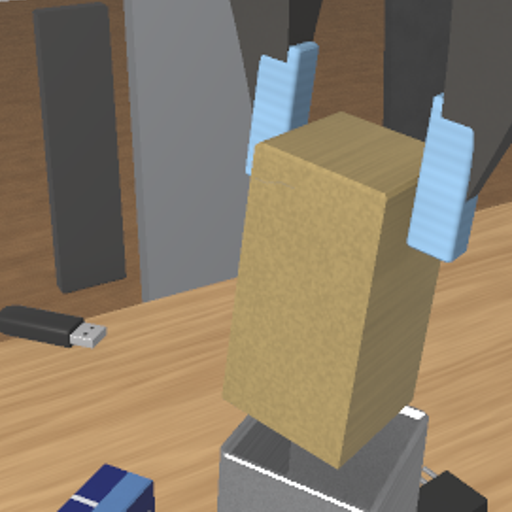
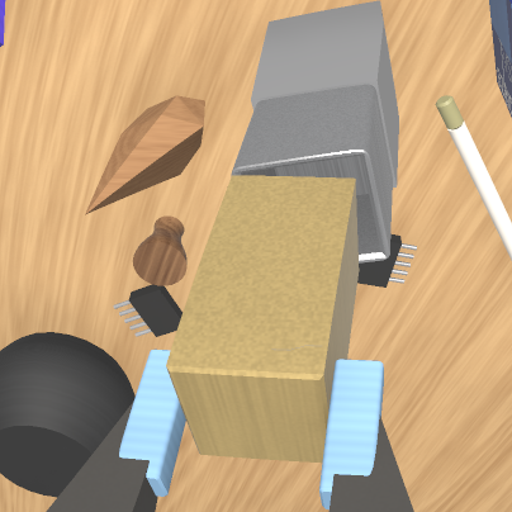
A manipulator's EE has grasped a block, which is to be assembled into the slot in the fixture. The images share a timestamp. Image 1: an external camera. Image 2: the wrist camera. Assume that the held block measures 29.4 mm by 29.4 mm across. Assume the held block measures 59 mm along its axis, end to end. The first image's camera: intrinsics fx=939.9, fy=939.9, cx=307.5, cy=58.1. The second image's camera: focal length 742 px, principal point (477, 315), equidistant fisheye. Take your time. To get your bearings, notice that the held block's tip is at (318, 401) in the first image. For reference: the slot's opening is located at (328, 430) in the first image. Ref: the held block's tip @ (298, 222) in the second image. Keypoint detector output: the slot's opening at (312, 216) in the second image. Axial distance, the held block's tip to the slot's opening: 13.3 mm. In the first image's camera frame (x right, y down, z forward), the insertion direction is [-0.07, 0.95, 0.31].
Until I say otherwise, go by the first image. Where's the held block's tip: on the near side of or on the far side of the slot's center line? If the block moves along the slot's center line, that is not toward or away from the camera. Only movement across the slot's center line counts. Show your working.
The first image: tip at (318, 401), slot at (328, 430)
The second image: tip at (298, 222), slot at (312, 216)
Let g be the gap along the axis, d the offset away from the first image's camera, and s the offset to the right in the first image
s ≈ -2.7 mm
In the first image it looks 5.5 mm out along the axis: 0.78 g + 0.63 d = 5.5
In the second image it looks -3.2 mm across the axis (right is positive): 0.68 d - 0.74 s = -3.2
Solving: g = 13.2 mm, d = -7.6 mm
Answer: near side
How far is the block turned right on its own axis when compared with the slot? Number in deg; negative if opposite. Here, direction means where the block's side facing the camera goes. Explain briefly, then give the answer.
Across its tip, its midline runs from (267, 372) to (374, 433)
Matched to the slot, that would run from (261, 377) to (379, 427)
So it's rolled about 10° left
Answer: -10
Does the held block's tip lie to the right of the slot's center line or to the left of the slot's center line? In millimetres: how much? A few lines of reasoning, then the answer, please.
Tip at (318, 401), slot at (328, 430)
Gap along the axis ≈ 13.3 mm
Pushed straight in, it lands at (314, 453)
Its miss has a component of 12.2 px left
Scale that way ≈ 4.54 px/mm
Offset = 12.2 / 4.54 = 2.7 mm
Answer: left, 2.7 mm
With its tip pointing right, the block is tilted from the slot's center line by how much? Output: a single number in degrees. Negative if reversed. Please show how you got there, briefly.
Tip at (318, 401)
50 mm back along its center line: (354, 188)
If it were straight, that would be at (338, 188)
The difference has a component of 16.2 px right
At about 5.09 px/mm, that's 16.2 / 5.09 = 3.2 mm
Its rear end leans asin(3.2 / 50) = 4° that way, so its tip points left
Answer: -4
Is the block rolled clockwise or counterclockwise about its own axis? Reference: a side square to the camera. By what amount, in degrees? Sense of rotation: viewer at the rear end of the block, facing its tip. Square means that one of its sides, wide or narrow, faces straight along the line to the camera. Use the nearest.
clockwise, 29°
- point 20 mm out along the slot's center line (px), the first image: (335, 354)
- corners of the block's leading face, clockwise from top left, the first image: (226, 400), (303, 346), (407, 402), (336, 468)
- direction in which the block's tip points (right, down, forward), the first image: [-0.14, 0.95, 0.29]
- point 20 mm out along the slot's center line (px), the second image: (304, 265)
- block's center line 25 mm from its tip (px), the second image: (281, 295)
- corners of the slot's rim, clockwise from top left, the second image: (239, 175), (360, 158), (381, 254), (271, 268)
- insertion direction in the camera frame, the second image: [-0.07, -0.70, 0.71]
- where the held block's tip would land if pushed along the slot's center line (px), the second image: (304, 191)
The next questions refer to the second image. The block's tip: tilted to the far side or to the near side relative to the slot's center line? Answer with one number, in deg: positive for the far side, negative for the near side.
-3
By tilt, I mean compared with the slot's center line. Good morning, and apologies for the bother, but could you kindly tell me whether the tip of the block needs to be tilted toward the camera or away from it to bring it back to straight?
Away
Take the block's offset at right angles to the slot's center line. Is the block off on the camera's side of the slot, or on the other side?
the camera's side
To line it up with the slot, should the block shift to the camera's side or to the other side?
the other side
